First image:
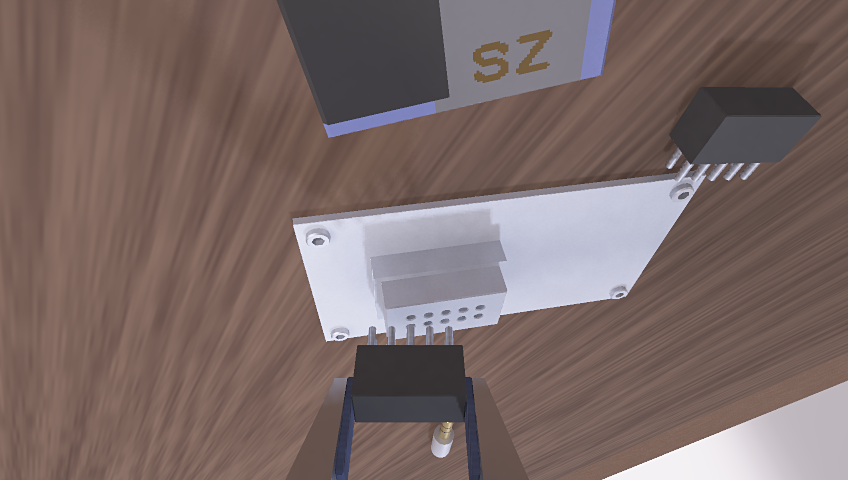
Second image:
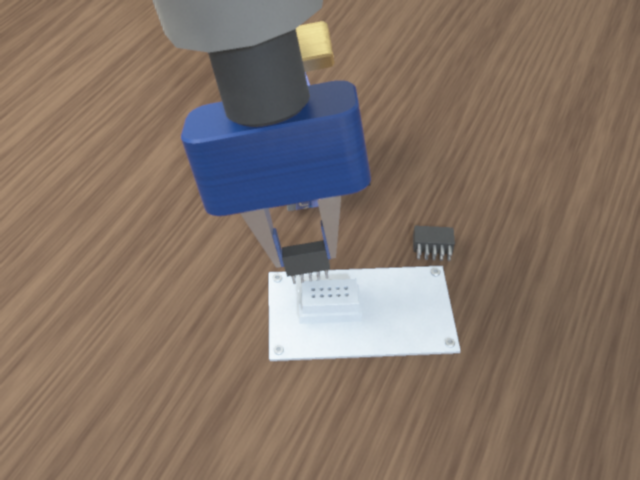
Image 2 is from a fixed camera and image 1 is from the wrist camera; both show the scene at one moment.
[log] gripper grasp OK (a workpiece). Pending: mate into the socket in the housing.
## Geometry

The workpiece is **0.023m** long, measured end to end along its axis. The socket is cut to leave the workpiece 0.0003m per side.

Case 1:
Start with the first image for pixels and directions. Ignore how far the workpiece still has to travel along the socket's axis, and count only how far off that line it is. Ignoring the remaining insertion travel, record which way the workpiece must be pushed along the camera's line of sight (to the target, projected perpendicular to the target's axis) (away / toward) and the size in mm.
Away, 7.4 mm
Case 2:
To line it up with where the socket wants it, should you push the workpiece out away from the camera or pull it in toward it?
Push out
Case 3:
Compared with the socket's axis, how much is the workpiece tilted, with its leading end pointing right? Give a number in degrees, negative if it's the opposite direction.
8
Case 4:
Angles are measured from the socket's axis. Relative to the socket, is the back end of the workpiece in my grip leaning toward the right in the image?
No
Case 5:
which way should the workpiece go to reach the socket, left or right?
right
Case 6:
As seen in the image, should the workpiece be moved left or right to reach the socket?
Right
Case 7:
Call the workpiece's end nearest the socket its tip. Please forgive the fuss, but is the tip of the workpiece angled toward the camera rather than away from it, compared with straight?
No
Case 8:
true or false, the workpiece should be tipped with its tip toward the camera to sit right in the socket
true
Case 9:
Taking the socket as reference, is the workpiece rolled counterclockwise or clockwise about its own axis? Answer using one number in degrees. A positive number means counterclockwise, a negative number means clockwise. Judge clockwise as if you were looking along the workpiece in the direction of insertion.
0
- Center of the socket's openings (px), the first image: x=445, y=317
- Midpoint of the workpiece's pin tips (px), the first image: x=410, y=335
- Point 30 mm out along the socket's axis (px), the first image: x=469, y=420
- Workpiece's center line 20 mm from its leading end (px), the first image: x=409, y=399
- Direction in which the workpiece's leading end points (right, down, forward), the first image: [0.00, -0.62, 0.78]
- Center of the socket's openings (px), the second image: x=329, y=291
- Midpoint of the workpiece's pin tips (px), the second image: x=310, y=277
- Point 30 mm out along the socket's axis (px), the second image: x=330, y=261
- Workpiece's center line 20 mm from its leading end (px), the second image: x=304, y=252
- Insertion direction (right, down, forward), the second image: [-0.01, 0.65, 0.76]
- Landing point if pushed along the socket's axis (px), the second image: x=310, y=284
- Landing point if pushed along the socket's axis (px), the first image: x=406, y=312
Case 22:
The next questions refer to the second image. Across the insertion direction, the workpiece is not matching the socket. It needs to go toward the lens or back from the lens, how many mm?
Toward the lens, 5.2 mm.
